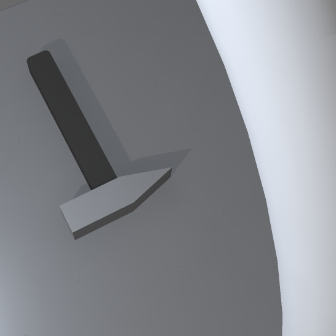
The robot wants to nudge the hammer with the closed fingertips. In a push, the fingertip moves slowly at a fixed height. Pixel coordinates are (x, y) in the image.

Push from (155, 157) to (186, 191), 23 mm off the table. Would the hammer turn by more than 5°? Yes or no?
Yes
